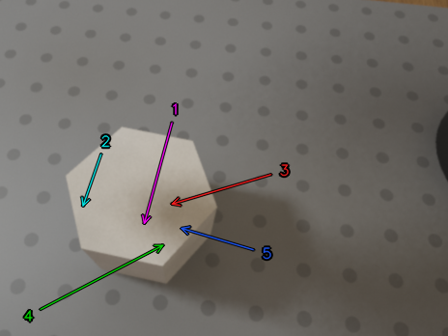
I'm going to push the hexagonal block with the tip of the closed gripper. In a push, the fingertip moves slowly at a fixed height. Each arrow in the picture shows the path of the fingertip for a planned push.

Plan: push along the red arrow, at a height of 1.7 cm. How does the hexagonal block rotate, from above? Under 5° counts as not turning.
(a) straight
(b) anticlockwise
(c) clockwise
a
